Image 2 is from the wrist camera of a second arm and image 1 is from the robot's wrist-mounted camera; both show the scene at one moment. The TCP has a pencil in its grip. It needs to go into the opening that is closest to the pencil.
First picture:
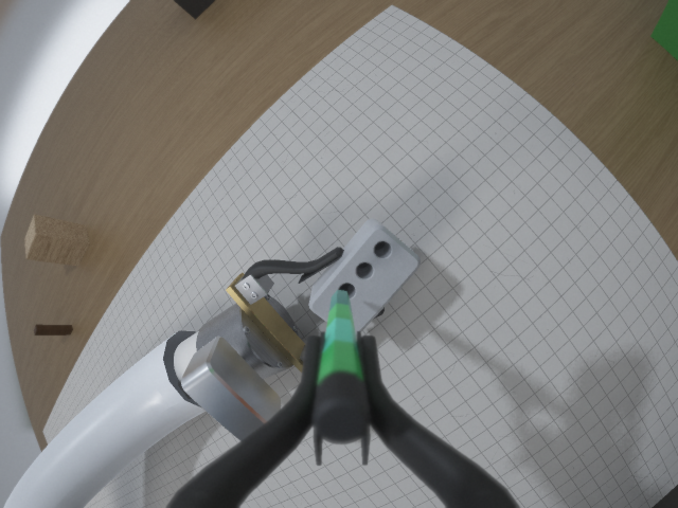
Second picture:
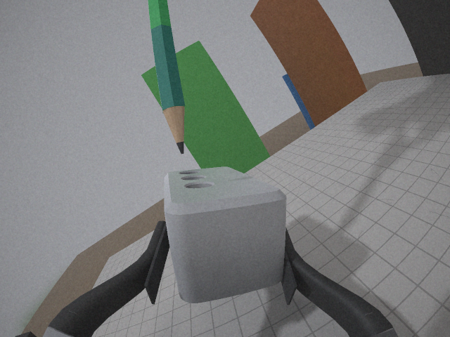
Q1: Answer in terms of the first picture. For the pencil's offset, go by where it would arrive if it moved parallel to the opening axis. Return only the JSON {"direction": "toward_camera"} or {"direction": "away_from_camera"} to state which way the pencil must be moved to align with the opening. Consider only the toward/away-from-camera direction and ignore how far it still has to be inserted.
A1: {"direction": "away_from_camera"}
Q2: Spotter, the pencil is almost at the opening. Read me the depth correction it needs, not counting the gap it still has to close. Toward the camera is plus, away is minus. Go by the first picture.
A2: -3.4 mm
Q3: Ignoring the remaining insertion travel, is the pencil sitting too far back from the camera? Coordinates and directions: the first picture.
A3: No.
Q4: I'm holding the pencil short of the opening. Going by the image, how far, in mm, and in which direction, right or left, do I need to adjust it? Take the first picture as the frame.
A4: 3.5 mm, right
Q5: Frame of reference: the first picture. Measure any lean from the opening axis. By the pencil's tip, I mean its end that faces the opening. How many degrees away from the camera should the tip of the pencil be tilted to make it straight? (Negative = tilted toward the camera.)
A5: -10.2°
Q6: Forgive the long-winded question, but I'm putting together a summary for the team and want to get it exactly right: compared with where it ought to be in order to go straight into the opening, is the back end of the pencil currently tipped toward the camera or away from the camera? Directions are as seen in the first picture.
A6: Toward
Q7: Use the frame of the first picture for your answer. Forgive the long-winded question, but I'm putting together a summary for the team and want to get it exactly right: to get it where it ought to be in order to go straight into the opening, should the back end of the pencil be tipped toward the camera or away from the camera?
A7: Away
